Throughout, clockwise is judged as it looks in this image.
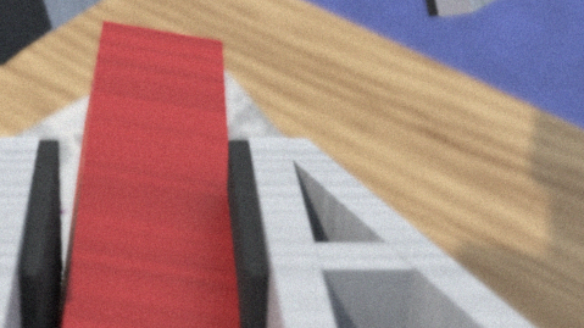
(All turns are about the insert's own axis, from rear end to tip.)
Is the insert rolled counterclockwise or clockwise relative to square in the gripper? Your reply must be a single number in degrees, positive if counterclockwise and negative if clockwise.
-10
